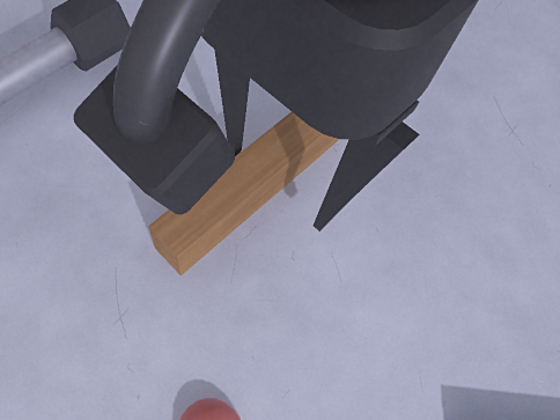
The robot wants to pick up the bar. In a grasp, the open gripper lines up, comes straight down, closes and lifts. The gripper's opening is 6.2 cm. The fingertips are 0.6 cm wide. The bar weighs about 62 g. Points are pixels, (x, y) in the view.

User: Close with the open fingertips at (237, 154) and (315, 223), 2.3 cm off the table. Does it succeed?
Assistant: Yes
